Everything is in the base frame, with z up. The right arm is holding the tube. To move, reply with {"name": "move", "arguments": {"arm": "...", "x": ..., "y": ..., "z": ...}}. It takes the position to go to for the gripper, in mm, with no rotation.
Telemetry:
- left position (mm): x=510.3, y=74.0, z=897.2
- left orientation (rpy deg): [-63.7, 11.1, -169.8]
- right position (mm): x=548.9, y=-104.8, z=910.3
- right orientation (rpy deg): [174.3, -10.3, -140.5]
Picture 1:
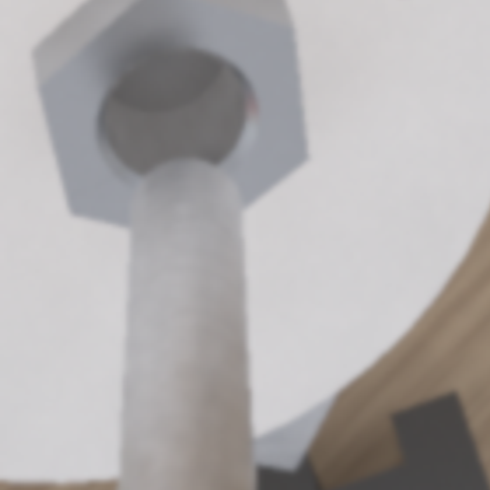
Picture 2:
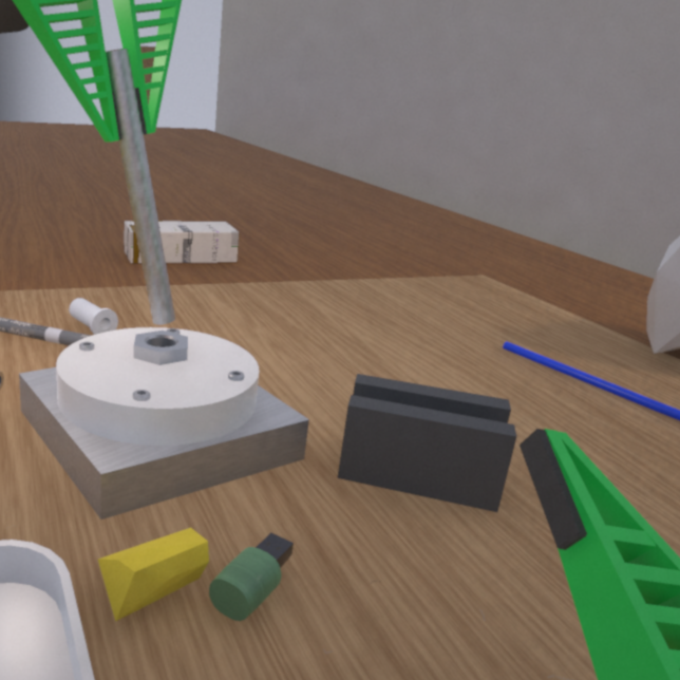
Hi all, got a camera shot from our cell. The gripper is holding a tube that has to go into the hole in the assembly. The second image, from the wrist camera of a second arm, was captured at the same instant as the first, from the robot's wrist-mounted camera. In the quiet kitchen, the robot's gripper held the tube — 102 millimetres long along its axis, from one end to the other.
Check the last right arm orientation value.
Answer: [174.3, -10.3, -140.5]
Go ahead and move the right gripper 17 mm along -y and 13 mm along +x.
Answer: {"name": "move", "arguments": {"arm": "right", "x": 561.9, "y": -121.8, "z": 910.3}}
